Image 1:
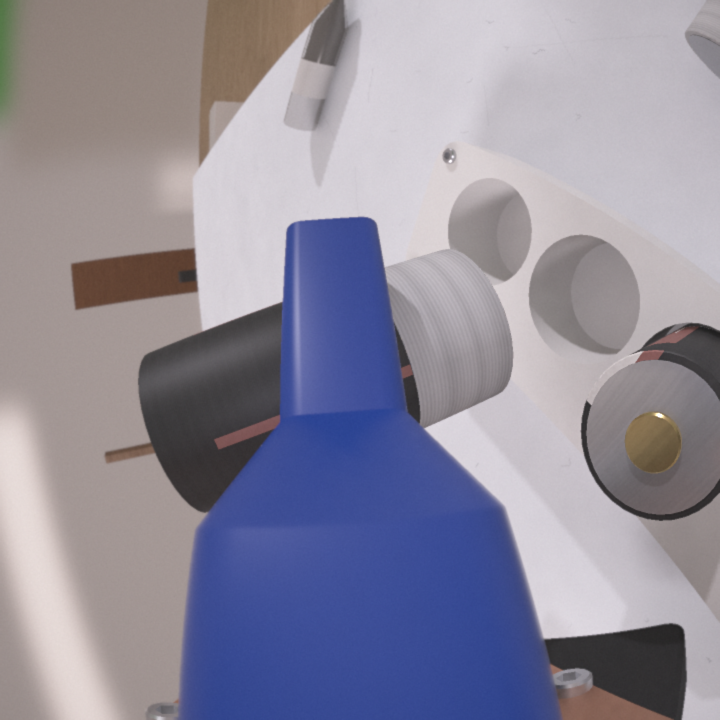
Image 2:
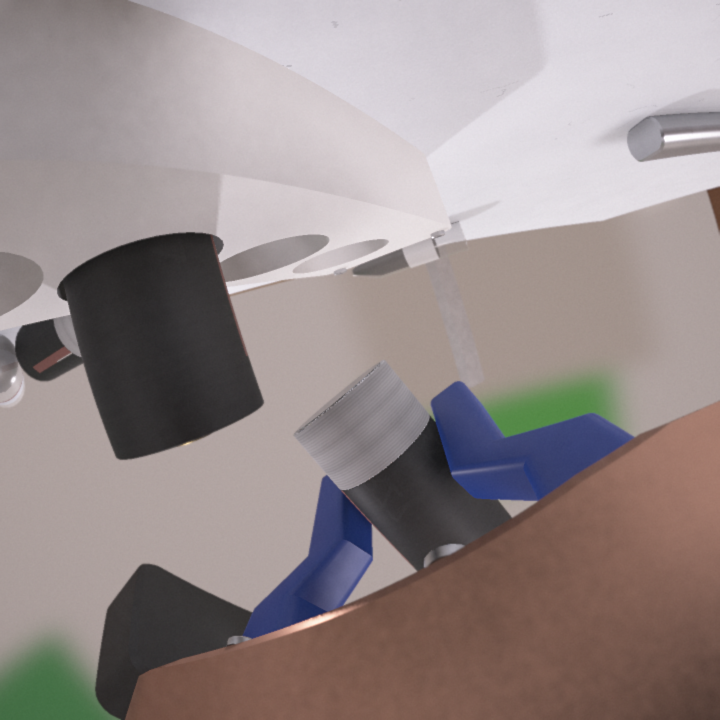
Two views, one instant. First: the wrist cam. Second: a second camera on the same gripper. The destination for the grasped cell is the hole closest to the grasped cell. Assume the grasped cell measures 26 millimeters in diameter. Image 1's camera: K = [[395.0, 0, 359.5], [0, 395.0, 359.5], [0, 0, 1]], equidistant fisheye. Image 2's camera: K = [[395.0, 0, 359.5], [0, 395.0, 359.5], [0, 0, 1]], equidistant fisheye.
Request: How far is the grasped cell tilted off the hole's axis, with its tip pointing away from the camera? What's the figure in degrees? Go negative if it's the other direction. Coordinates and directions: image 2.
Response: 7.7
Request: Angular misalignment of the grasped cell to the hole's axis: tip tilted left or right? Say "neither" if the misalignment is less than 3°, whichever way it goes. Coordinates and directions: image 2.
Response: left
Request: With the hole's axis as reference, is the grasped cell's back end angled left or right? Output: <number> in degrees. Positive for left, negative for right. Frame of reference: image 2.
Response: -21.0
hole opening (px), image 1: (580, 299)
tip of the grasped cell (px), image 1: (467, 323)
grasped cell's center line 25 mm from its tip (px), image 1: (327, 376)
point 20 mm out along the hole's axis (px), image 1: (534, 305)
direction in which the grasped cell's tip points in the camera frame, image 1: [0.92, -0.35, 0.18]
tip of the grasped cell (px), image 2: (337, 396)
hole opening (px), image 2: (267, 260)
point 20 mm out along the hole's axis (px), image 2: (294, 346)
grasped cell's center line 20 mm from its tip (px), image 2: (395, 464)
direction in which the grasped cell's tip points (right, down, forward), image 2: [-0.64, -0.77, -0.01]
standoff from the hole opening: 33 mm
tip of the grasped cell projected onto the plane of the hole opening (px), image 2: (291, 251)
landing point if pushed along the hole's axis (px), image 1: (561, 308)
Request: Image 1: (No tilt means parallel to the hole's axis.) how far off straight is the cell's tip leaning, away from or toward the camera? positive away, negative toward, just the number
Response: -19.6°
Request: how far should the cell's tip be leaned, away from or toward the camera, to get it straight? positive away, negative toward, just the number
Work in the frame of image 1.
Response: +19.6°
